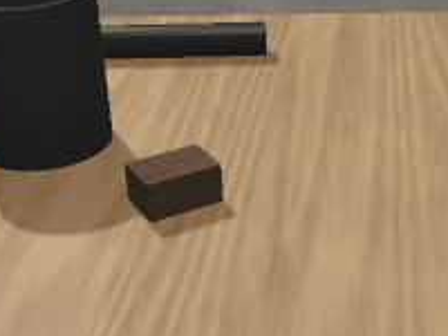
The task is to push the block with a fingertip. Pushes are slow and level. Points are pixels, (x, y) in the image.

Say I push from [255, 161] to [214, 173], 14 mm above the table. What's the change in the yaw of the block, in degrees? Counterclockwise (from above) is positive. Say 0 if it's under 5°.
-13
